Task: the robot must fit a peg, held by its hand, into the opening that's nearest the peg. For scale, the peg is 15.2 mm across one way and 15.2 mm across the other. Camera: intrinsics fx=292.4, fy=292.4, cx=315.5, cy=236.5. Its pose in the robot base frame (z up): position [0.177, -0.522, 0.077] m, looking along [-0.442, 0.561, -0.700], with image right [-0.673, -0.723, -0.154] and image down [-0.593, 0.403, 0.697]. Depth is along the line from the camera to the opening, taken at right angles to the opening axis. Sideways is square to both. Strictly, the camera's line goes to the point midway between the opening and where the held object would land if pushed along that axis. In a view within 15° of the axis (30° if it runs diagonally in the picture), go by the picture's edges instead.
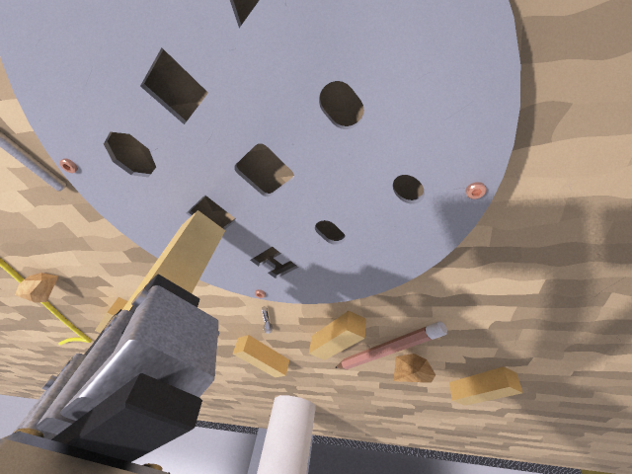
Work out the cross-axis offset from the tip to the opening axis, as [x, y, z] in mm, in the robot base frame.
[-0.2, -0.9, 0.0]

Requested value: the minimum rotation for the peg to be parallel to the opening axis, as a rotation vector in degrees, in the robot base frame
[0, 0, 0]

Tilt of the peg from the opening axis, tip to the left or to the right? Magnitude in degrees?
0 degrees

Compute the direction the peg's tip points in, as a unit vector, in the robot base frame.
[0.00, 0.00, -1.00]

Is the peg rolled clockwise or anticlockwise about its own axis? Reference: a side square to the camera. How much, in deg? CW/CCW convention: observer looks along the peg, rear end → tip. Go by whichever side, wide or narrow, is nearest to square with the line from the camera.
11 degrees clockwise

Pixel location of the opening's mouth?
(211, 216)

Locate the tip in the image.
(203, 227)

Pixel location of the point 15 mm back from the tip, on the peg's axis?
(189, 250)

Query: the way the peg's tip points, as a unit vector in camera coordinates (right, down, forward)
[0.15, -0.70, 0.70]

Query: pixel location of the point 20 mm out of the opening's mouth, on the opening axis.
(193, 246)

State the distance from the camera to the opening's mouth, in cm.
15.2 cm

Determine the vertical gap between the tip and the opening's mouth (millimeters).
7.6

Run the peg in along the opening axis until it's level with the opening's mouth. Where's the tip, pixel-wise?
(210, 217)
